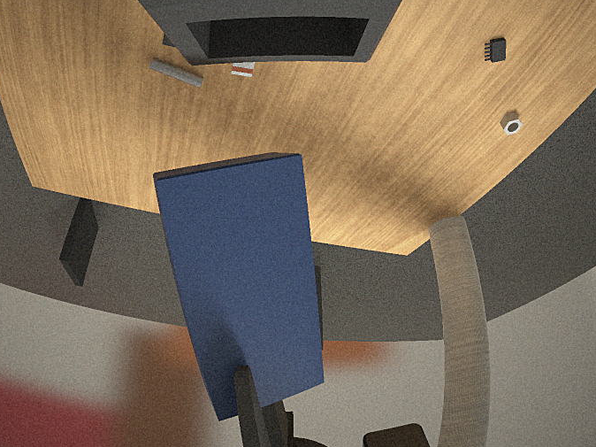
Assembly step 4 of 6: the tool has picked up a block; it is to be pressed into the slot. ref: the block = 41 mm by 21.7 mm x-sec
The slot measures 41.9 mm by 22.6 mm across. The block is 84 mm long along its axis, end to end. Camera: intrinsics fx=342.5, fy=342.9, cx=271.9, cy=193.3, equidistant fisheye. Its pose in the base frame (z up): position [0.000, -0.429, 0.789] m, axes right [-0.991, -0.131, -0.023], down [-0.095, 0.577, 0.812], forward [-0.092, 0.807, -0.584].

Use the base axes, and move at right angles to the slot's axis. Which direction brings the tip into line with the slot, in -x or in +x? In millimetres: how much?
-x, 14 mm
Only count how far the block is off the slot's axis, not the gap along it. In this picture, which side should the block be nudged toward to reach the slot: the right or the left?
It should be nudged toward the right.
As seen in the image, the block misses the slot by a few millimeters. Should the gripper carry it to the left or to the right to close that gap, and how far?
To the right, 15 mm
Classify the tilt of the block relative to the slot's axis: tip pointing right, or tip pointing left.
Left
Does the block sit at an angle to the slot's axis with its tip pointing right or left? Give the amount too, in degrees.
Left, 8°
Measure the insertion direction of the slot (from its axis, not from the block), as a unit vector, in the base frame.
[0.09, -0.57, -0.81]
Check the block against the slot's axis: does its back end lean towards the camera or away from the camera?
Away
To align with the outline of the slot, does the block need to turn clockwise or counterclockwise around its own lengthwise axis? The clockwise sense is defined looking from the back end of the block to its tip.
Counterclockwise
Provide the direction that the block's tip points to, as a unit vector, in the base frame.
[0.24, -0.70, -0.68]
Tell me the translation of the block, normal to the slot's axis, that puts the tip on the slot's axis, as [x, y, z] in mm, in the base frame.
[-14.2, -17.9, 10.9]
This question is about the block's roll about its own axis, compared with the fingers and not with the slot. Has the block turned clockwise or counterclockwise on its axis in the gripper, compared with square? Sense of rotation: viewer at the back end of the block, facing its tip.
Clockwise
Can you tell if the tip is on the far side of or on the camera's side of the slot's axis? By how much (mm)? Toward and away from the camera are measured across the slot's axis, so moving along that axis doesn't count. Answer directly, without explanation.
Far side, 21 mm
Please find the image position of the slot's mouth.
(278, 38)
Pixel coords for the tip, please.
(222, 162)
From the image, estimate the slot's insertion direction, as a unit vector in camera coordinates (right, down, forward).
[0.00, -1.00, 0.00]
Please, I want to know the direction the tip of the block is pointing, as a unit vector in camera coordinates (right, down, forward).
[-0.13, -0.97, -0.19]
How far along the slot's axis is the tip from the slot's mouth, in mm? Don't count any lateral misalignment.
30 mm
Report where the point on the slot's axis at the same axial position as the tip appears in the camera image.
(279, 154)
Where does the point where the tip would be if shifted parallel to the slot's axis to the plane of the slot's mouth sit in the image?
(225, 66)
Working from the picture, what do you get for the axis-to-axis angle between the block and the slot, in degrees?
13°
